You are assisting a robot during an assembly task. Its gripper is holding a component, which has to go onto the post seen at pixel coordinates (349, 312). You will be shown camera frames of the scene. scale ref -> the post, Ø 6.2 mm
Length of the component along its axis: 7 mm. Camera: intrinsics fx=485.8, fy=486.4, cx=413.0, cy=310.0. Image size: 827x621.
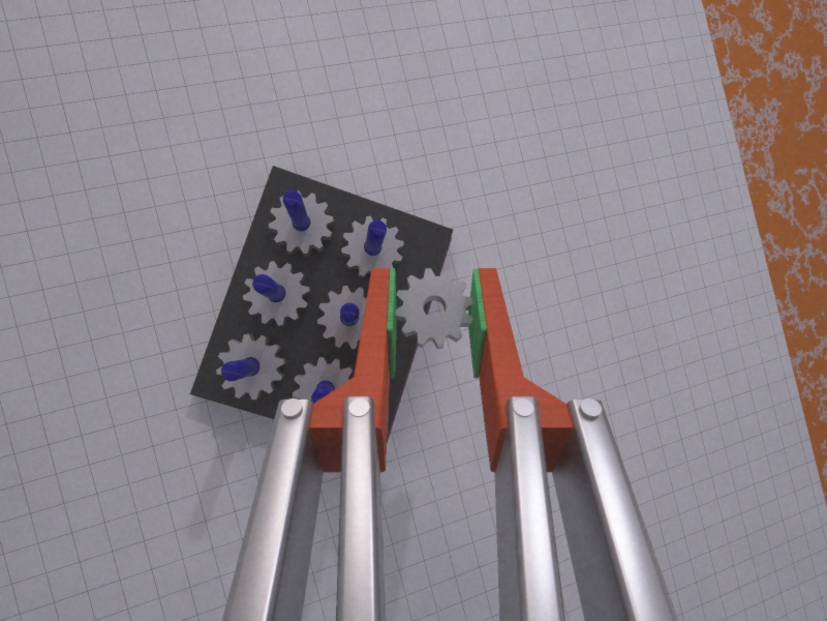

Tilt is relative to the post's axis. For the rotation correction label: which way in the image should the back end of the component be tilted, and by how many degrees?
Right, 8°

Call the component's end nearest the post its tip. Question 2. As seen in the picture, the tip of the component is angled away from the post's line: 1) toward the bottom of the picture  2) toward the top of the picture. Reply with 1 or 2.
1

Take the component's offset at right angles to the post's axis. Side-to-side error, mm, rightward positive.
26.4 mm

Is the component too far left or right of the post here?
right

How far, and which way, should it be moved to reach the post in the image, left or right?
26.4 mm left
